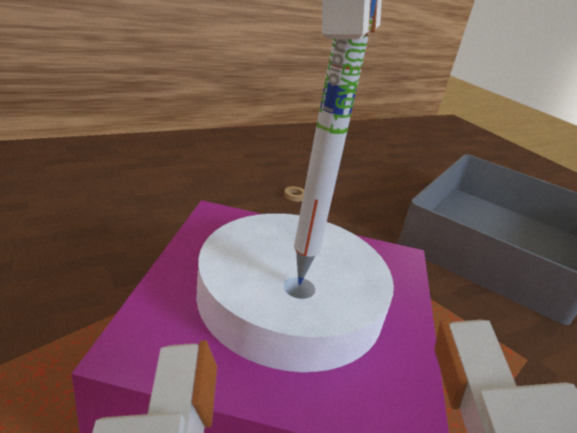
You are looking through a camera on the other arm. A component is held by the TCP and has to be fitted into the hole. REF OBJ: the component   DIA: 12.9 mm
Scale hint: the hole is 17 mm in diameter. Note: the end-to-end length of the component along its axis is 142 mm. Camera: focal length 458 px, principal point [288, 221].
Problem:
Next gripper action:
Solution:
It's lined up and straight, so push it straight in.

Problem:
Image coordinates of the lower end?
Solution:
[299, 284]

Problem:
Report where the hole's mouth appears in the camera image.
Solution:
[299, 287]

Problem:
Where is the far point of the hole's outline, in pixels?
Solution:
[301, 277]

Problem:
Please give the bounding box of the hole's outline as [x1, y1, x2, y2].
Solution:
[283, 277, 315, 298]

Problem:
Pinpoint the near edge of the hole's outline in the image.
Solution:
[297, 298]

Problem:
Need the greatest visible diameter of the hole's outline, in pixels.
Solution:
33 px

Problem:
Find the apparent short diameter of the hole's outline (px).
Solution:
21 px

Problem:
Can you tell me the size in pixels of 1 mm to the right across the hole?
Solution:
2.0

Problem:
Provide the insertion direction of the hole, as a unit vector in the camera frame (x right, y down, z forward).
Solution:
[-0.15, 0.84, 0.52]

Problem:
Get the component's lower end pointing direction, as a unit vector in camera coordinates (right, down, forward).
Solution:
[-0.15, 0.84, 0.52]

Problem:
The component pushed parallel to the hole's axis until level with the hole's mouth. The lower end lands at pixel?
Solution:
[298, 286]
